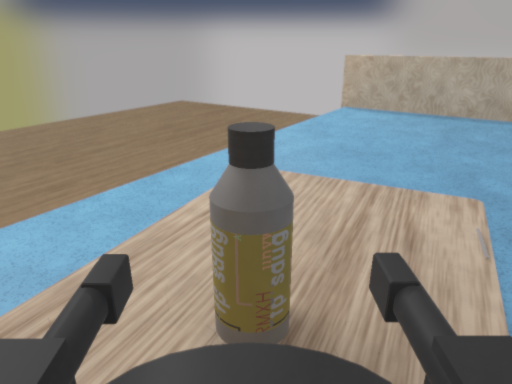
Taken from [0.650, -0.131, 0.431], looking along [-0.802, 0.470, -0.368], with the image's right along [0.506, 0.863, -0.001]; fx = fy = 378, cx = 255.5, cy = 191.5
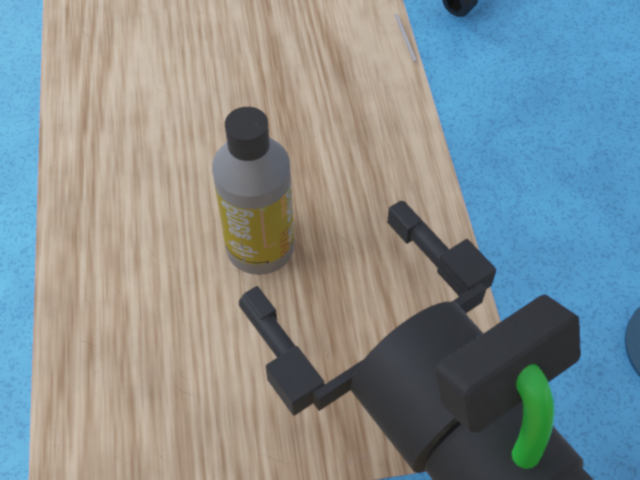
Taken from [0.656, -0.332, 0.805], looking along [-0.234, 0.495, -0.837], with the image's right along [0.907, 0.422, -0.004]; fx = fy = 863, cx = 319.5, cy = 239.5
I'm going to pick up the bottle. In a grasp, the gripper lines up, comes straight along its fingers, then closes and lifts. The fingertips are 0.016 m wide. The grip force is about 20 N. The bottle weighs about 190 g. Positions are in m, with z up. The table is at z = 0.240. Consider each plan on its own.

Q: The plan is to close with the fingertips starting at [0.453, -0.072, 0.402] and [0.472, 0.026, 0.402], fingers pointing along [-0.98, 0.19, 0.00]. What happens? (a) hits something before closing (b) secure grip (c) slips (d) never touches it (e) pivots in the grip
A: d

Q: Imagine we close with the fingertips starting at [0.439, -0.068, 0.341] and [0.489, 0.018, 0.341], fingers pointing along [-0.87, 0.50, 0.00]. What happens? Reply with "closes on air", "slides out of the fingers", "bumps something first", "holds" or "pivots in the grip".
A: holds

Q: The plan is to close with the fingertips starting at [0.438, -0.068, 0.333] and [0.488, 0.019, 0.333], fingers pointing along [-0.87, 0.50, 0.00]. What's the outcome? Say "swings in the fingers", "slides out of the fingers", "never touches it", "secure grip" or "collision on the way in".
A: secure grip
